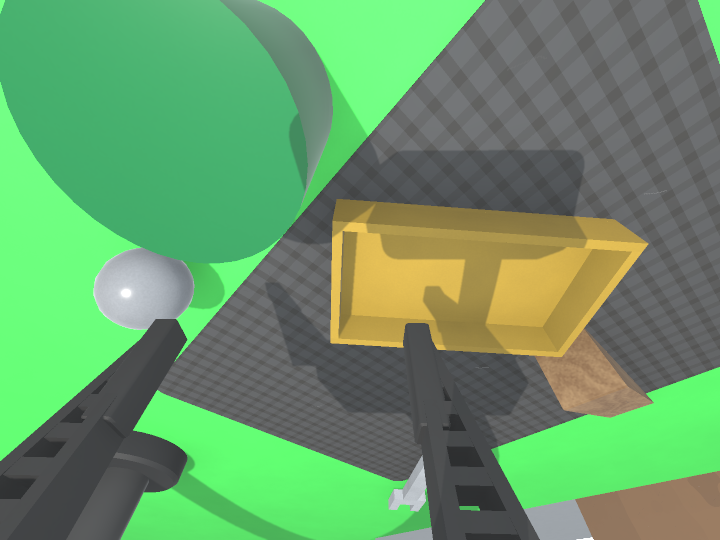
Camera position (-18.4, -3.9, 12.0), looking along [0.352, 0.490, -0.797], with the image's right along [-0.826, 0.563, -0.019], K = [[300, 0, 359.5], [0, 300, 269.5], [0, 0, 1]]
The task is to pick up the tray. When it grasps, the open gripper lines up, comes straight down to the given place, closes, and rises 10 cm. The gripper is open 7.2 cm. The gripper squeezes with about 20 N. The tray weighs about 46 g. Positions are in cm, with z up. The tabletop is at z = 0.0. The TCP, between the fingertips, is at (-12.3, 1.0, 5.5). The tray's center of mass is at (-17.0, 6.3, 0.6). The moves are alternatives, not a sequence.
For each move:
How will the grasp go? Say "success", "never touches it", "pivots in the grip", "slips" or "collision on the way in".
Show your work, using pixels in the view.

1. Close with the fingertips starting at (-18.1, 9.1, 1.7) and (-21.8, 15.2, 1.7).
Open fingertips: (507, 321) and (611, 361)
Their height above the table: 1.7 cm
Way in: a finger hits the wedge at (633, 389).
Answer: collision on the way in

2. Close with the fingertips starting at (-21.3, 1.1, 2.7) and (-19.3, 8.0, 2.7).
Open fingertips: (538, 150) and (536, 314)
Their height above the table: 2.7 cm
Way in: clear.
Between the pads: nothing. They close 0.7 cm short of it.
Answer: never touches it
